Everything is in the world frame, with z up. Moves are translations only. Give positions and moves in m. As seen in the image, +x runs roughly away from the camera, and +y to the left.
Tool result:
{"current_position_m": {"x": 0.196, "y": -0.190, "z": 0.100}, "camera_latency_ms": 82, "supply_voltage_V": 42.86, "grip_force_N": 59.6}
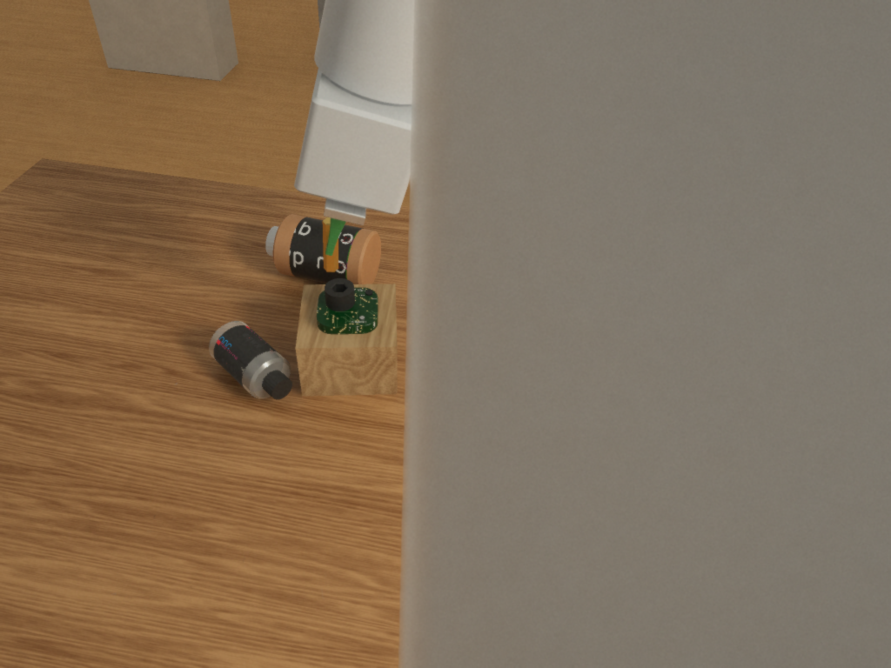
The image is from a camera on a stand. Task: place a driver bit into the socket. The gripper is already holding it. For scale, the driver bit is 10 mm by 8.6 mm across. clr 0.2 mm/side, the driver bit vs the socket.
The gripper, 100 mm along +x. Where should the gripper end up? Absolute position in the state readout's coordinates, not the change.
{"x": 0.296, "y": -0.190, "z": 0.100}
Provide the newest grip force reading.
59.6 N
